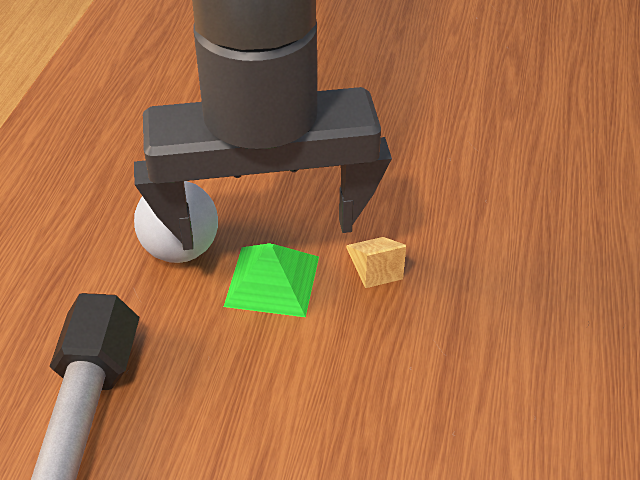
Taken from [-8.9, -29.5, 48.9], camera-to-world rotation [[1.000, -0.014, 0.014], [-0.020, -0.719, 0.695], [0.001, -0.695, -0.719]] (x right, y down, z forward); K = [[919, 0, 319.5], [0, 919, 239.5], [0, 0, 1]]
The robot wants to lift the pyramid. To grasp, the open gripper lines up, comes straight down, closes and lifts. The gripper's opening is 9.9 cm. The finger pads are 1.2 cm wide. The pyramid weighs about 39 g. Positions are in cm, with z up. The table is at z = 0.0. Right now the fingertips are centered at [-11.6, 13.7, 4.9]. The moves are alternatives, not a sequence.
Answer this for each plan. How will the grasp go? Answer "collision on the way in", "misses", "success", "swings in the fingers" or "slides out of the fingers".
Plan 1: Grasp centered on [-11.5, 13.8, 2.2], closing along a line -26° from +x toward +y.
collision on the way in
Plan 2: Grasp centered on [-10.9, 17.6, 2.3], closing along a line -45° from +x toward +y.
misses
